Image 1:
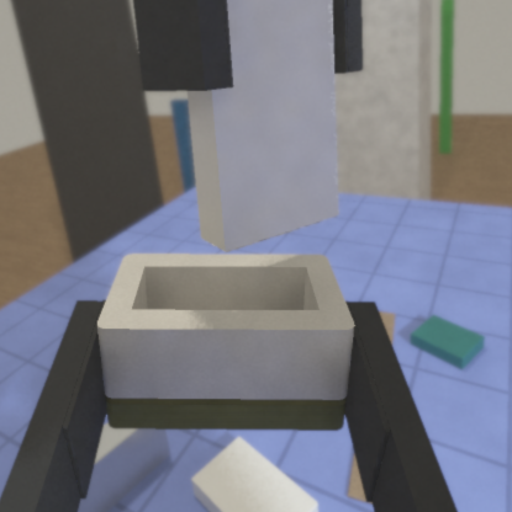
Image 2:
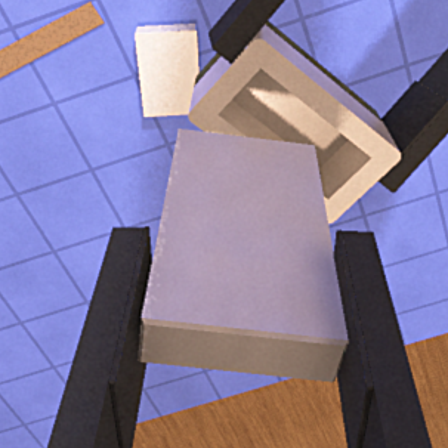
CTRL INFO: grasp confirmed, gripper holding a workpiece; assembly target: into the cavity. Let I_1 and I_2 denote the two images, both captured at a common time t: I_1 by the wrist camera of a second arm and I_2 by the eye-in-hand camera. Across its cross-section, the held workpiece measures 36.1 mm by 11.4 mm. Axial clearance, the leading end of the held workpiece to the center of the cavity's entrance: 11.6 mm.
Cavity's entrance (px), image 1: [225, 286]
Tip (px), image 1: [272, 228]
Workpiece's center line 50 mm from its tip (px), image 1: [260, 29]
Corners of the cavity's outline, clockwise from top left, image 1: [144, 266], [306, 266], [319, 310], [131, 309]
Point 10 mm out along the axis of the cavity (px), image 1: [225, 251]
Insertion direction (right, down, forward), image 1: [0.01, 0.95, 0.32]
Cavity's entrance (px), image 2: [295, 136]
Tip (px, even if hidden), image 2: [243, 152]
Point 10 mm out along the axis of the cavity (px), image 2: [299, 153]
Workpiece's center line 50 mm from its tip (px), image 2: [241, 316]
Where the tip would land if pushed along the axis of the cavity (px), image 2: [243, 133]
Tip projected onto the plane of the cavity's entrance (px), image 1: [271, 267]

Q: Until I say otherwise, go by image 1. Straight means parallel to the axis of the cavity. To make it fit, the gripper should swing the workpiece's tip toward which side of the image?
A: Left

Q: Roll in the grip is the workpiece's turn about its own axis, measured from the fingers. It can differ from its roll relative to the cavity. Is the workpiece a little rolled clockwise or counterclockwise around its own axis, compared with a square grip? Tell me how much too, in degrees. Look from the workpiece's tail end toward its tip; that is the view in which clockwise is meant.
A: Clockwise, 7.5 deg

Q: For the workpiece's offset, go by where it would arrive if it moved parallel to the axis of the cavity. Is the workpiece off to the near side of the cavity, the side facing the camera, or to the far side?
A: far

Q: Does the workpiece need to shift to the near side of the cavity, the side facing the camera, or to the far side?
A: near

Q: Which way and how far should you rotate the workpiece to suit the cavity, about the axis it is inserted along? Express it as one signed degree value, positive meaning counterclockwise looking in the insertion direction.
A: -32.6°

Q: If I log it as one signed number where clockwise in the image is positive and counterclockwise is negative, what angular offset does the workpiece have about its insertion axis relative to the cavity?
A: -32.6°

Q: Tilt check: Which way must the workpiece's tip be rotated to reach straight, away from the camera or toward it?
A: The tip must be rotated 6.5° away from the camera.
